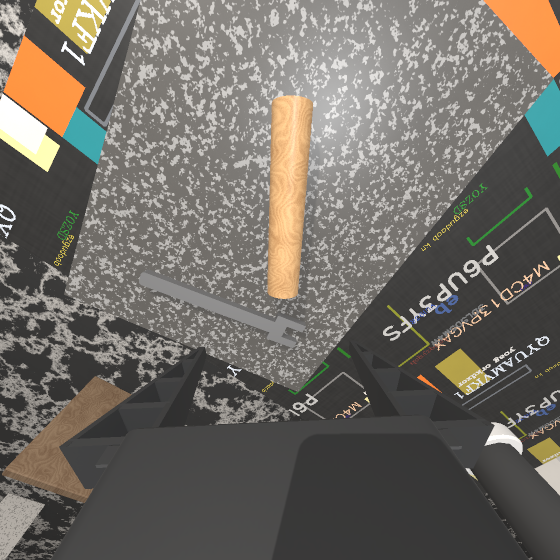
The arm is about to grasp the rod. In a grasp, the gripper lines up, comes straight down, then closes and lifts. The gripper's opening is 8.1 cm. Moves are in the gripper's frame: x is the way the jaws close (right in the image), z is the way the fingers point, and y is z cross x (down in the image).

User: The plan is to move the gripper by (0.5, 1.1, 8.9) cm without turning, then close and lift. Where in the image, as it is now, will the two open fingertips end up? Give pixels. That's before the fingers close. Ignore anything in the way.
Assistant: (238, 297) and (322, 294)

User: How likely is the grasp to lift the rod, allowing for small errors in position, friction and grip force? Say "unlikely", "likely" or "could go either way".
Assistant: could go either way
